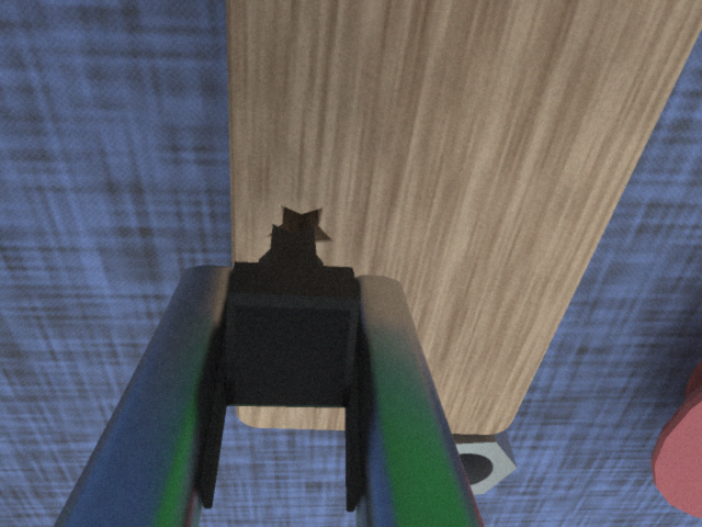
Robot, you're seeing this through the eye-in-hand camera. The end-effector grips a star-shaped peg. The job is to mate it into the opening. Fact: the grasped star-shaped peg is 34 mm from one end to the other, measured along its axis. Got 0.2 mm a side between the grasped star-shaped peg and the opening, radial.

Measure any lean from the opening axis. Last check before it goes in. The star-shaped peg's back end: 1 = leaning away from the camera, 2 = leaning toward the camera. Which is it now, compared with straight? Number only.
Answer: 2
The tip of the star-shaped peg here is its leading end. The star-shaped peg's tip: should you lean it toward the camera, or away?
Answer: toward
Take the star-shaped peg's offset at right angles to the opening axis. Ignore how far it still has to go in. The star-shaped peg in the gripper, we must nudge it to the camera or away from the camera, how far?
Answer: Away from the camera, 1.9 mm.
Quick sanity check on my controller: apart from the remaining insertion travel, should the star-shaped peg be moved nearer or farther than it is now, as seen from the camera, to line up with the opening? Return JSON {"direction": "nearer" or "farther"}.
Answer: {"direction": "farther"}
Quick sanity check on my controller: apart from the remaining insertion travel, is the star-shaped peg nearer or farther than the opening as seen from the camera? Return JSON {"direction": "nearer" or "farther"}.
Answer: {"direction": "nearer"}
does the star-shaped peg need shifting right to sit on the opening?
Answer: yes
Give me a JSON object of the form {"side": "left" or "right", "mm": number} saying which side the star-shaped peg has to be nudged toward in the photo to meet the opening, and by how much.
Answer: {"side": "right", "mm": 1.1}
